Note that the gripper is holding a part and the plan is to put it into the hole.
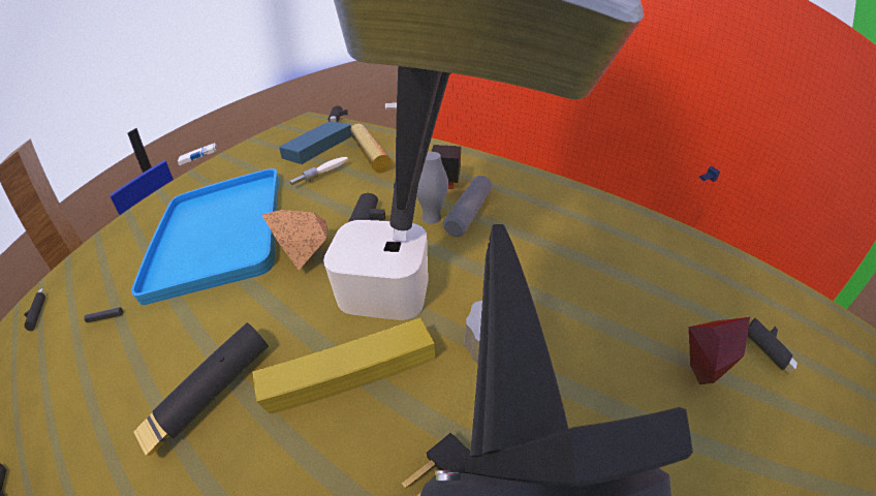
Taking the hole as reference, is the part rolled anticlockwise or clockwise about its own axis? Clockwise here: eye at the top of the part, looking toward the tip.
Anticlockwise
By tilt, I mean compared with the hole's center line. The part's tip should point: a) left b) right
b
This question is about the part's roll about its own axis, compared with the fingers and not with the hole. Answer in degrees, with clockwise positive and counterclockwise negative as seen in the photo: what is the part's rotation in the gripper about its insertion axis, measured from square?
-12°
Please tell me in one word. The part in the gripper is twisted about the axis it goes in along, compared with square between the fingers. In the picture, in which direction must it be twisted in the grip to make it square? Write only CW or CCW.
CW
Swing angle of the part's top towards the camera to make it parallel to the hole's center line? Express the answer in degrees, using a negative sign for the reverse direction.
13
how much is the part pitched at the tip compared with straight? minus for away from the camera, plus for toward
+13°
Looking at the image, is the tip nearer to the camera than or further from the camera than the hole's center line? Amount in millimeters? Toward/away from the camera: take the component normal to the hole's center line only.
4.2 mm further
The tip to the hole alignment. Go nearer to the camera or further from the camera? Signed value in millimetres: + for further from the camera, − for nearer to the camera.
-4.2
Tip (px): (399, 237)
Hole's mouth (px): (392, 246)
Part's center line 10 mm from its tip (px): (401, 220)
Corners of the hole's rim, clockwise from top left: (386, 241), (401, 242), (398, 252), (383, 251)
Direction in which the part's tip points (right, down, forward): [-0.17, 0.88, 0.44]
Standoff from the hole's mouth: 2.1 mm
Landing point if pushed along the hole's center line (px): (399, 240)
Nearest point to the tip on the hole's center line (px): (392, 243)
